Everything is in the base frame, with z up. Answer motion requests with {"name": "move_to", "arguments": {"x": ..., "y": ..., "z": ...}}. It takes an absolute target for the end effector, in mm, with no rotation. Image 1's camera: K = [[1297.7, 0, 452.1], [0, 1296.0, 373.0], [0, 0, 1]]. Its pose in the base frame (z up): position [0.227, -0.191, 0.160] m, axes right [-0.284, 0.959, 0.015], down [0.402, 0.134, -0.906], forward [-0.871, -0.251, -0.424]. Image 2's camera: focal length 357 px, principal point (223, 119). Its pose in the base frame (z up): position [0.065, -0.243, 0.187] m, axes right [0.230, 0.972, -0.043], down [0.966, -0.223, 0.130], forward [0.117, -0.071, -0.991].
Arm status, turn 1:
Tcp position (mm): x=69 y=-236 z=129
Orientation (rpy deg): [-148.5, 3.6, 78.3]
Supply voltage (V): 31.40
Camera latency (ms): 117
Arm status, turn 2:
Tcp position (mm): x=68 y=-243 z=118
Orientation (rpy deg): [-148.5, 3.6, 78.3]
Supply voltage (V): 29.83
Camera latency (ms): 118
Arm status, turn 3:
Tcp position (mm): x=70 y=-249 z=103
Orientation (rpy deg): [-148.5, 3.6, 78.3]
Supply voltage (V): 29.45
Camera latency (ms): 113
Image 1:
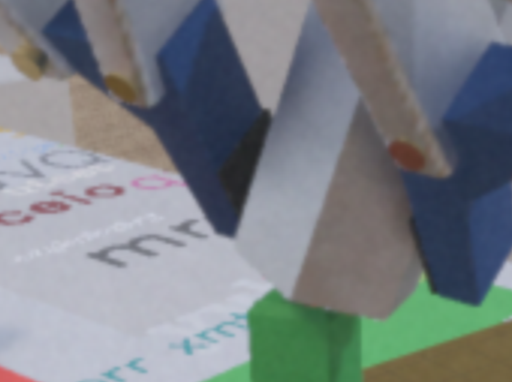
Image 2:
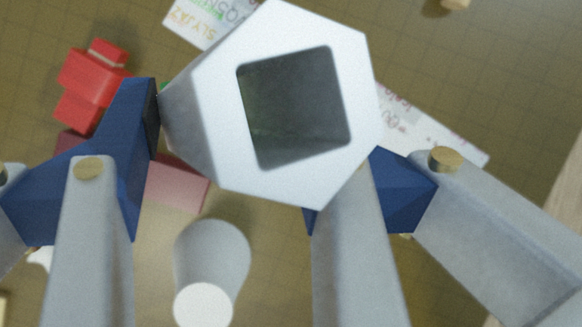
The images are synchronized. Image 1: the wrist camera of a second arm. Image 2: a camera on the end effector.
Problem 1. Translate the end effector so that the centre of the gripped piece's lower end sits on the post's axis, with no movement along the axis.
{"name": "move_to", "arguments": {"x": 67, "y": -254, "z": 103}}

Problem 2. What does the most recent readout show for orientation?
[-148.5, 3.6, 78.3]
